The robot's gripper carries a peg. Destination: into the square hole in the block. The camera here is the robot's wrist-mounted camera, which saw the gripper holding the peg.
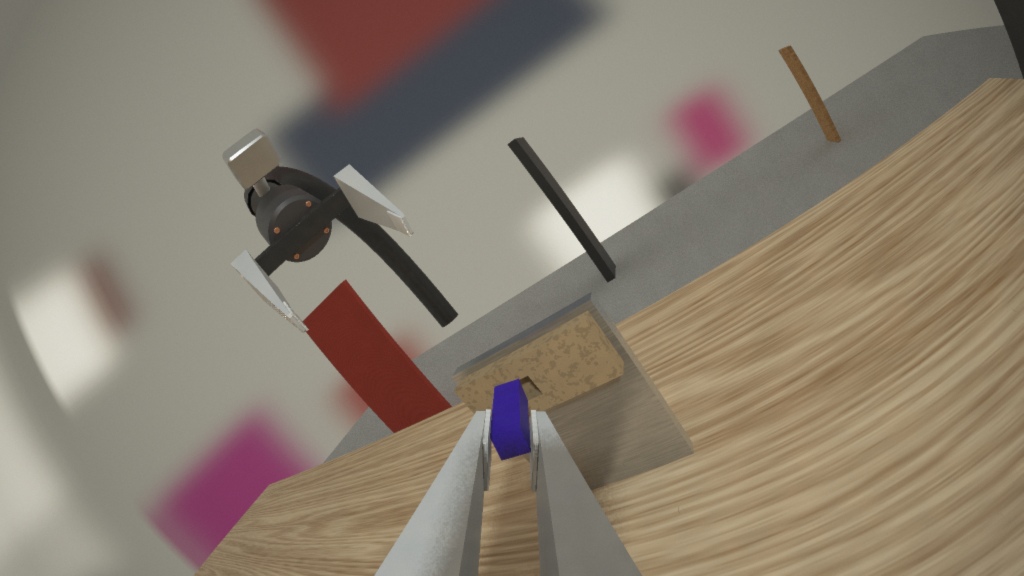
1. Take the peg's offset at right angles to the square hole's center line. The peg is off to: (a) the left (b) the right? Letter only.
a
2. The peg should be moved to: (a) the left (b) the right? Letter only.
b
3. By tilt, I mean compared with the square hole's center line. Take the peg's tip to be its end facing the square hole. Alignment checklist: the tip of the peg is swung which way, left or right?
left
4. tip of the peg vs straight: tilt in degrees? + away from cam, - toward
+14°
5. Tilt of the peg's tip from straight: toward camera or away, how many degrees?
Away, 14°
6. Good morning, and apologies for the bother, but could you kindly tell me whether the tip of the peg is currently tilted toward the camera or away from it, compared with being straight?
Away
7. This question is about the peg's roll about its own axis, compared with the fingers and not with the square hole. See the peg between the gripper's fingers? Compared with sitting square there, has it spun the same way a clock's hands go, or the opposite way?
It has spun the opposite way to a clock's hands, by 21°.
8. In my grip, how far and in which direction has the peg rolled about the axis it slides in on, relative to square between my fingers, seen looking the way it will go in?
21° counterclockwise
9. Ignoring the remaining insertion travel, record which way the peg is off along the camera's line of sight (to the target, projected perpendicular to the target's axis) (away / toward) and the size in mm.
Toward, 3.1 mm
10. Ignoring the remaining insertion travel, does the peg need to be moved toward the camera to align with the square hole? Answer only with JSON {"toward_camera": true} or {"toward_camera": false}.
{"toward_camera": false}
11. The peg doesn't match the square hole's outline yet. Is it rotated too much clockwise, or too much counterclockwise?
It's rotated too much clockwise.
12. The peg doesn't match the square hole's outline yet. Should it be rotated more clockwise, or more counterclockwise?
It should be rotated more counterclockwise.
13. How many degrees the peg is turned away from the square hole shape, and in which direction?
16° clockwise
